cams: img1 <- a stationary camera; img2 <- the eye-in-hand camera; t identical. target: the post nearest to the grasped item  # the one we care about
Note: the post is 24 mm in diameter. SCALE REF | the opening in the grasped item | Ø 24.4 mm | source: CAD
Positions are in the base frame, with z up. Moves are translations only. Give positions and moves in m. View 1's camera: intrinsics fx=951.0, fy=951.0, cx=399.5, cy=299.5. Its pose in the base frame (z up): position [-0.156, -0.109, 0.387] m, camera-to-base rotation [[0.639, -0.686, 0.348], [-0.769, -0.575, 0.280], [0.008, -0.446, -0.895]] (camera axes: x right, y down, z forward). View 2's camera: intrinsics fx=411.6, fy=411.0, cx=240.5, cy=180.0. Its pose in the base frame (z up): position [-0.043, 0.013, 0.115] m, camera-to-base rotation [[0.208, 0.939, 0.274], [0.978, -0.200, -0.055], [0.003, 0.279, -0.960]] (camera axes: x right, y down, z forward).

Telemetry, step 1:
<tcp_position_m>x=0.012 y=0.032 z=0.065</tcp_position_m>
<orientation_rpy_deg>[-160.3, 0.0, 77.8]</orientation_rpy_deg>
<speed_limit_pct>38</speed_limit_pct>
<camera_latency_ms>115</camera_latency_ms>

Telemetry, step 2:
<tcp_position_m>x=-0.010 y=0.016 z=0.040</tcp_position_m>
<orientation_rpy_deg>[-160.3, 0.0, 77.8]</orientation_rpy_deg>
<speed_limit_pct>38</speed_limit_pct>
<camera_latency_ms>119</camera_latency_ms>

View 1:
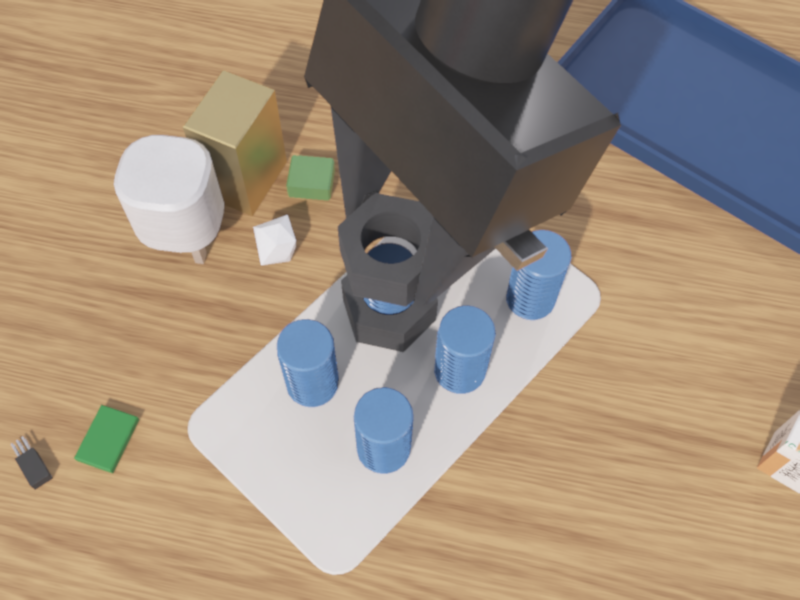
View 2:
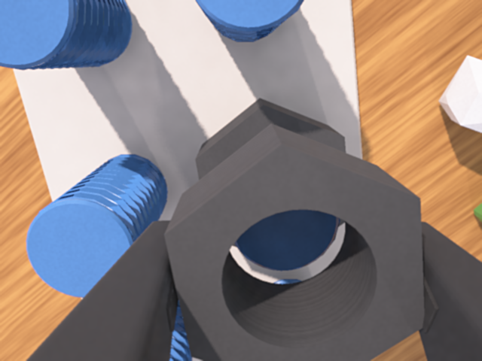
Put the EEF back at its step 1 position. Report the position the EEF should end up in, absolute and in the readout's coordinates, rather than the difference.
x=0.012 y=0.032 z=0.065

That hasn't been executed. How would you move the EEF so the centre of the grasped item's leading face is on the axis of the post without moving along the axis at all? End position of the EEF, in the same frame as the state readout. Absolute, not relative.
x=-0.011 y=0.016 z=0.040
